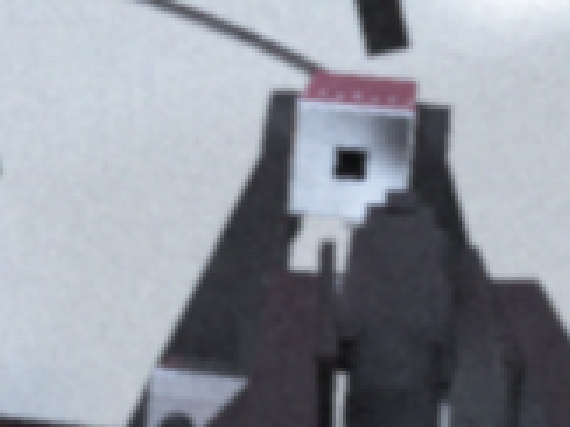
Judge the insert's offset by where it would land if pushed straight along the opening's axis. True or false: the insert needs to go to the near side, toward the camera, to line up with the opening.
True

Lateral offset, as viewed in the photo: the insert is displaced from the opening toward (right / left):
Right

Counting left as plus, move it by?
7 mm
